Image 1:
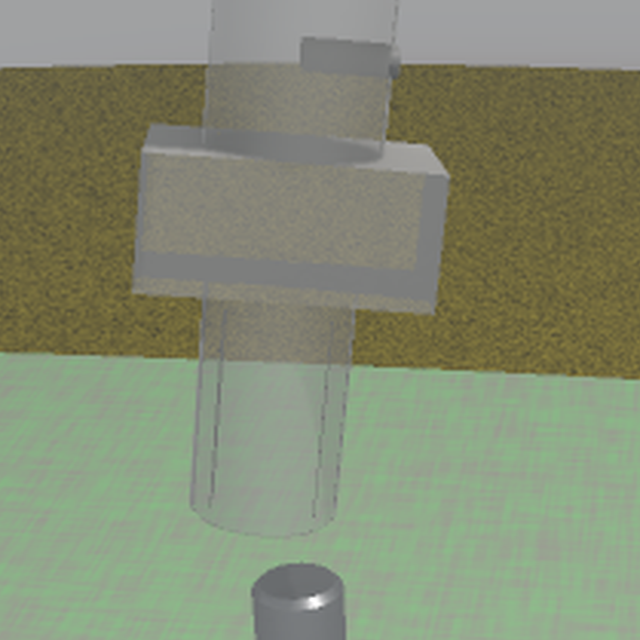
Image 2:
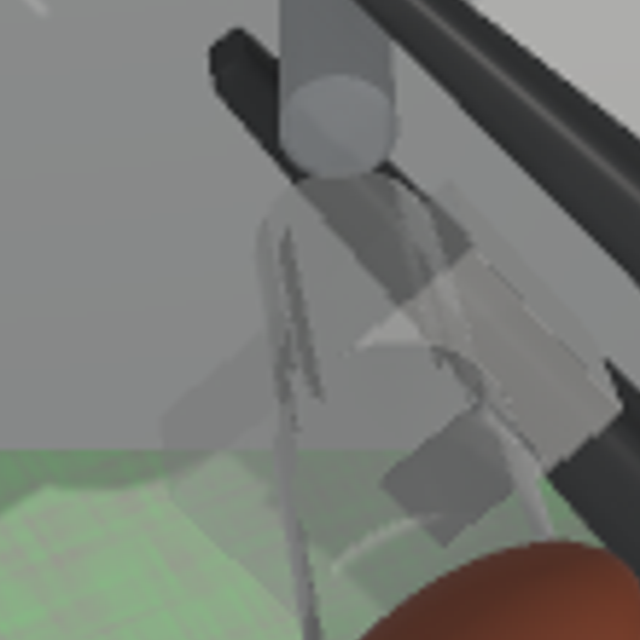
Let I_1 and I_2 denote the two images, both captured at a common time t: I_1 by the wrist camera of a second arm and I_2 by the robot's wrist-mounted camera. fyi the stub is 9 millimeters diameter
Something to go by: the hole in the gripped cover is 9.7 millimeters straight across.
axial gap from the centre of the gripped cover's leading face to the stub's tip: 10 mm
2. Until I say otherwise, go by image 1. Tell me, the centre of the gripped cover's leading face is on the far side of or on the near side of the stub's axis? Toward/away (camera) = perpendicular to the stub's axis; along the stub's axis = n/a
near side
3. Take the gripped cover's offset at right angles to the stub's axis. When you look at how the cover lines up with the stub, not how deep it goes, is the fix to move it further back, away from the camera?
Yes
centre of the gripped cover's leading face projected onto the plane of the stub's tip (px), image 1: [269, 602]
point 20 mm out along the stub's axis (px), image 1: [284, 388]
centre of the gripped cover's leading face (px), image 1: [262, 509]
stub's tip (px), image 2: [338, 133]
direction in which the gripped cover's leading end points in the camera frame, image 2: [-0.17, -0.40, 0.90]
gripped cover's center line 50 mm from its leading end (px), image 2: [428, 579]
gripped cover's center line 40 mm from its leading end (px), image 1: [299, 71]
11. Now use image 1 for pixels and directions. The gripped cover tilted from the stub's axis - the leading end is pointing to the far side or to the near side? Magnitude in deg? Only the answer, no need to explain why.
near side, 3°
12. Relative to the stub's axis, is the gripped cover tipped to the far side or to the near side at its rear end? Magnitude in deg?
far side, 3°
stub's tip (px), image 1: [297, 580]
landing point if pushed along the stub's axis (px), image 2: [342, 187]
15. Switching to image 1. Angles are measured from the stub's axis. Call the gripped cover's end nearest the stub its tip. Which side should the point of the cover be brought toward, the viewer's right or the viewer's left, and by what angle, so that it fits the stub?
The viewer's right, 8°
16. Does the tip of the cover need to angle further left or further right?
Further right
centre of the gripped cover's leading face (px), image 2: [345, 252]
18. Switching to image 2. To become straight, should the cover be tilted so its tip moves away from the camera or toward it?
It should be tilted so its tip moves toward the camera.
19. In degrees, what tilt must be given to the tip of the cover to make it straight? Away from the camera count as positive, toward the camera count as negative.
-7°
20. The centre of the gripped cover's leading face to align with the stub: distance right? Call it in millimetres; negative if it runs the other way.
0
